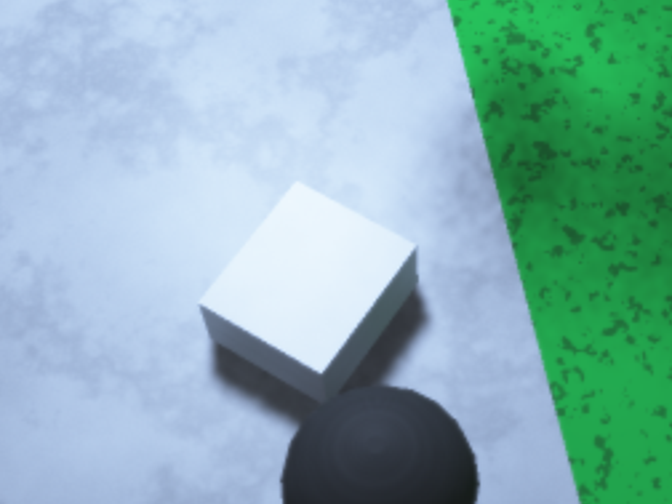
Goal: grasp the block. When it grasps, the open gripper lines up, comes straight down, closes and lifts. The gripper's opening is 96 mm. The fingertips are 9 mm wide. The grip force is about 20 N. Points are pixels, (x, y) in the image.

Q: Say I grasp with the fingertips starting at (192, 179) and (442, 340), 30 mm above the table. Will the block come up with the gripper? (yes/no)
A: no
